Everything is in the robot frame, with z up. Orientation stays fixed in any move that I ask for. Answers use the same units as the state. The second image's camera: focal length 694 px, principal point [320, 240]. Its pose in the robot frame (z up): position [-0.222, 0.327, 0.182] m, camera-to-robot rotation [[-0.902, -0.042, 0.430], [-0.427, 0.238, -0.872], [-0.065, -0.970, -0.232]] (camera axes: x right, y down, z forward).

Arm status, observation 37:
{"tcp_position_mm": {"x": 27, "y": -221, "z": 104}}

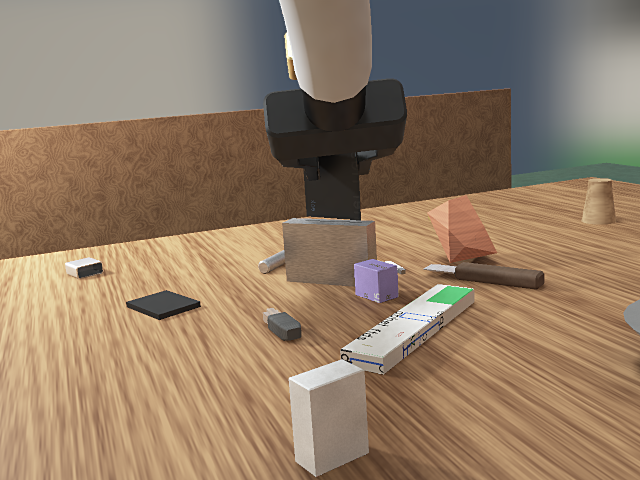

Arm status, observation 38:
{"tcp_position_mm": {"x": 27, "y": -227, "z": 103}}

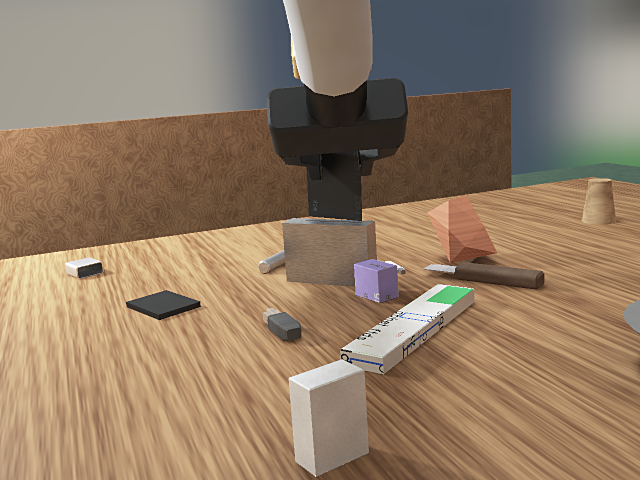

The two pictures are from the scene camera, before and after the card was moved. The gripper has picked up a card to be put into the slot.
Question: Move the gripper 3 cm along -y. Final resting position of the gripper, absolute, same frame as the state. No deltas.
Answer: {"x": 27, "y": -257, "z": 103}

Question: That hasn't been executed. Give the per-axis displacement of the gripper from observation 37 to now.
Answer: {"x": 0, "y": -6, "z": -1}
